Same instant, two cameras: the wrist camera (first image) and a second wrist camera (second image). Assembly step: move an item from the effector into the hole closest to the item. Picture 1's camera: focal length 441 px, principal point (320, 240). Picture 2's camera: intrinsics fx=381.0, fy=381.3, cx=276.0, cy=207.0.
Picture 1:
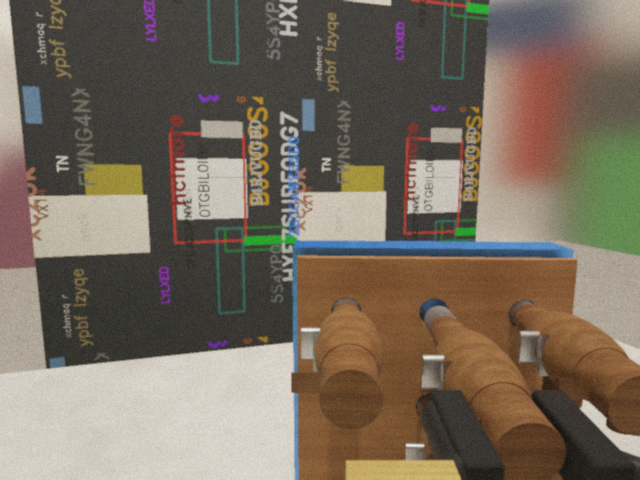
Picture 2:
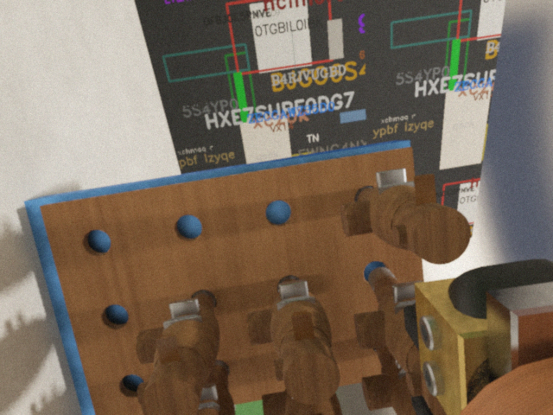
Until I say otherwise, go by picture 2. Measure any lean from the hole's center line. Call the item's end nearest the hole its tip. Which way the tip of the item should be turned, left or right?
It should be turned to the left.

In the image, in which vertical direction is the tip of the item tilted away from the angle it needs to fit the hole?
Up

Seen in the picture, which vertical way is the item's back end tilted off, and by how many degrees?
Down, 3°
